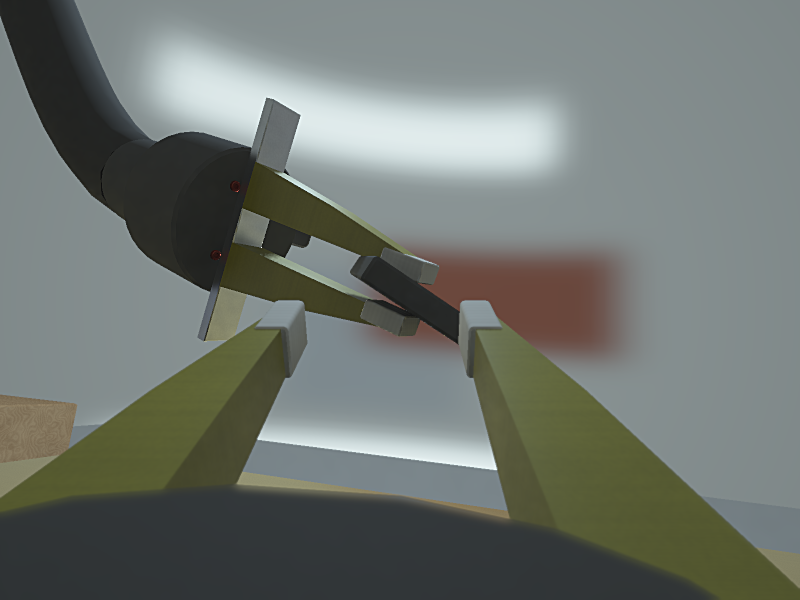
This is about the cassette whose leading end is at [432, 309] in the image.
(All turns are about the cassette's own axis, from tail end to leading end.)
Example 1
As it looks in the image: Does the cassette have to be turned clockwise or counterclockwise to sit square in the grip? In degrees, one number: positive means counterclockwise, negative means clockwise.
15
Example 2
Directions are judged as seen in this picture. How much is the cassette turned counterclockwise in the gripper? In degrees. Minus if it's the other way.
-15
